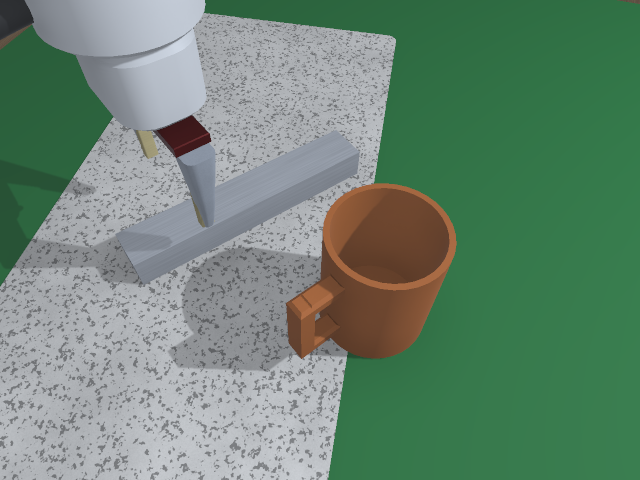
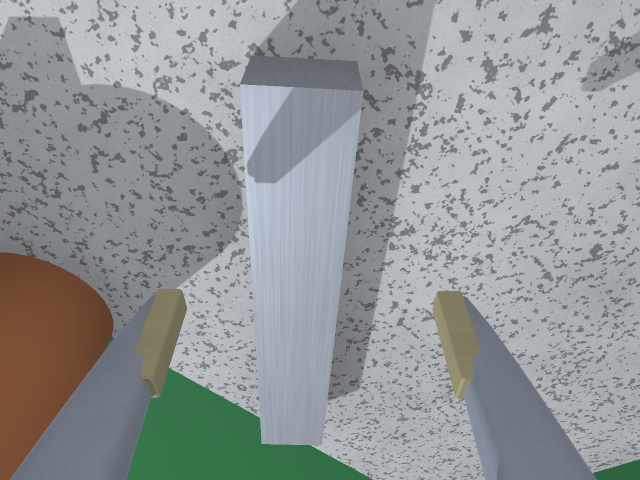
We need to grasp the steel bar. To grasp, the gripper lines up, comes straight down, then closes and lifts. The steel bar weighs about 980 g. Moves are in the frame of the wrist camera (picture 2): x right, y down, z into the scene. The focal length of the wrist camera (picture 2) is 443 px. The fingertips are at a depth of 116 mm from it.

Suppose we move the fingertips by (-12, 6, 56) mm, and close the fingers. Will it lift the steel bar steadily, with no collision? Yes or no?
Yes
